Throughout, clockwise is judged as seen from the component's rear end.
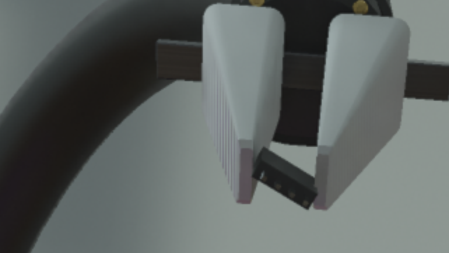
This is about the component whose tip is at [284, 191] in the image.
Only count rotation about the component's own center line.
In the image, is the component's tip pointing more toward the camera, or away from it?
toward
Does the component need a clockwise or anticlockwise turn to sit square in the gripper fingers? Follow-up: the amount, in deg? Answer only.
27.4° clockwise
